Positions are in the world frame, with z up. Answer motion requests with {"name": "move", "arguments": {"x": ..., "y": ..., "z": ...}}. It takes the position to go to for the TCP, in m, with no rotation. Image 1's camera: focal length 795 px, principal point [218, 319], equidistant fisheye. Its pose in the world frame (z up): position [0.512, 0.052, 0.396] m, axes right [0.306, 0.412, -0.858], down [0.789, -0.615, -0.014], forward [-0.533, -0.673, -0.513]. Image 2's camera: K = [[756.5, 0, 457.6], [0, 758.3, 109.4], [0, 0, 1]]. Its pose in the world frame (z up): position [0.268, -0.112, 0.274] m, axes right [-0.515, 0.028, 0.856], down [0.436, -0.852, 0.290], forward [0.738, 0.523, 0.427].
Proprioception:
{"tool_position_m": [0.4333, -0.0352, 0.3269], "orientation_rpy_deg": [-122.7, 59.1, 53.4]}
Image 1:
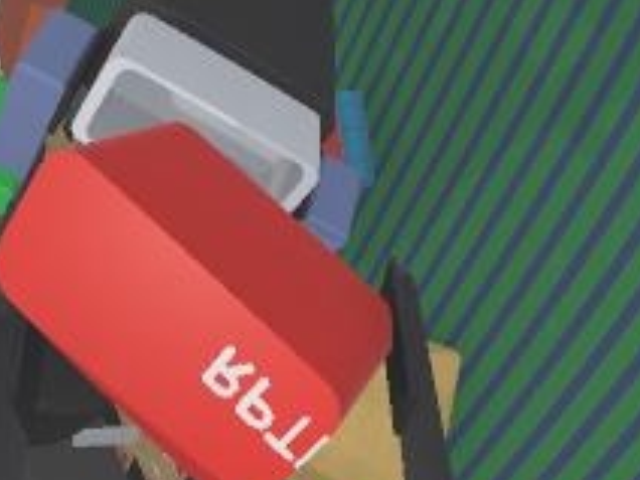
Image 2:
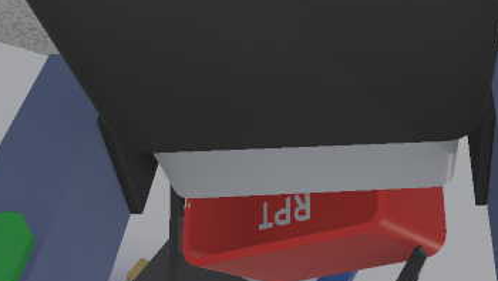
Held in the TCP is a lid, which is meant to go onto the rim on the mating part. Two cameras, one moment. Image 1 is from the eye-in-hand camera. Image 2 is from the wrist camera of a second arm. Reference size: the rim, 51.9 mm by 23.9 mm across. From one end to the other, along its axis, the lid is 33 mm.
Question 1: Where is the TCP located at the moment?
[0.4333, -0.0352, 0.3269]

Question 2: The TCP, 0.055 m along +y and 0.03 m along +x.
{"name": "move", "arguments": {"x": 0.4633, "y": 0.0198, "z": 0.3269}}

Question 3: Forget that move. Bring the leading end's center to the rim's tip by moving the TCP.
{"name": "move", "arguments": {"x": 0.3943, "y": -0.0406, "z": 0.3216}}
